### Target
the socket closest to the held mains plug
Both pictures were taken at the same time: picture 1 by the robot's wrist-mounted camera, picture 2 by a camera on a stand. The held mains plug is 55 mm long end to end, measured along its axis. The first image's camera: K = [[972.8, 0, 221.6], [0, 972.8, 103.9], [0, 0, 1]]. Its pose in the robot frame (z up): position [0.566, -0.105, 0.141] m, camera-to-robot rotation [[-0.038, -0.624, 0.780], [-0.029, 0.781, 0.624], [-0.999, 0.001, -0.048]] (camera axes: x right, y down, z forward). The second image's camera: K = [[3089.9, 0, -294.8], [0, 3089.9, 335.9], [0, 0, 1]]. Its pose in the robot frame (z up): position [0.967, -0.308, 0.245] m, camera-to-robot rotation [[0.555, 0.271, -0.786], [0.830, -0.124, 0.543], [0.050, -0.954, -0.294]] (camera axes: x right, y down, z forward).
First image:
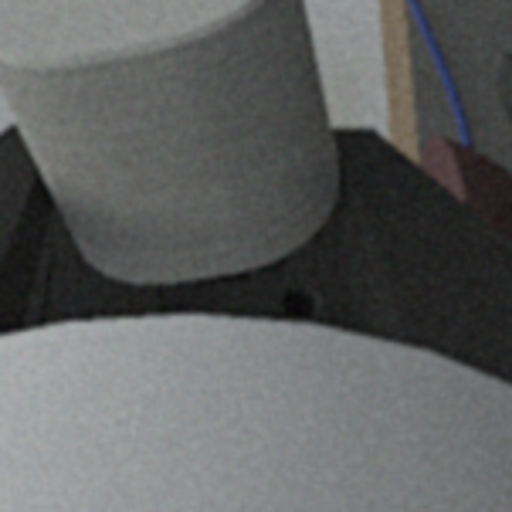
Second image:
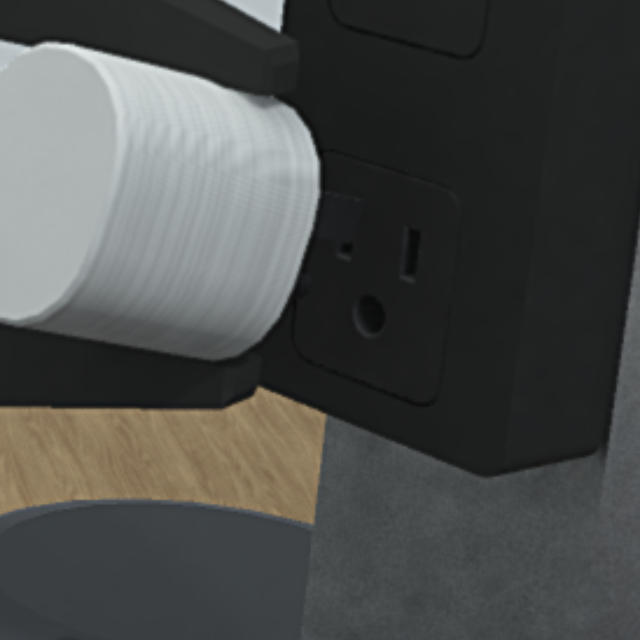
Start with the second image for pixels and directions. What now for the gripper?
Swing the held mains plug's tail end 14 degrees down in the image and 4 degrees away from the camera, pivoting on its tip. Shift the held mains plug 6 mm down in the image. Then push it straight in.
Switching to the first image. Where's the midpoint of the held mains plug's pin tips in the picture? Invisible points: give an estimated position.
(232, 269)
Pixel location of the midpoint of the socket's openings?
(264, 302)
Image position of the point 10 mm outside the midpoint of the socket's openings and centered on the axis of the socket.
(267, 259)
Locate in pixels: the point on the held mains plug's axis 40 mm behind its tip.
(161, 66)
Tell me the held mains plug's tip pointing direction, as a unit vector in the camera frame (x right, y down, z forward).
[0.23, 0.74, 0.64]
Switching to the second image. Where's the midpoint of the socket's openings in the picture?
(373, 277)
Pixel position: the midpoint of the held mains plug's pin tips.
(314, 244)
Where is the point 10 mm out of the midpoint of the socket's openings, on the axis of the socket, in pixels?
(323, 285)
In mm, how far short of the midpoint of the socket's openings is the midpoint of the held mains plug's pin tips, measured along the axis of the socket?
10 mm
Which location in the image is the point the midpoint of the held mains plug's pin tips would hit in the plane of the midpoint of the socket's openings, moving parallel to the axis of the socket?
(366, 236)
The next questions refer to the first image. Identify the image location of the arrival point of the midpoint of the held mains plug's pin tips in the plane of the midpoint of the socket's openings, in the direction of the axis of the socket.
(230, 314)
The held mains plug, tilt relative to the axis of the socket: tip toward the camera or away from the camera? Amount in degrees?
Away, 3 degrees
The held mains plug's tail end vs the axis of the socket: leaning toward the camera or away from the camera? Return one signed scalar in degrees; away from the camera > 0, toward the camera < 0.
-3
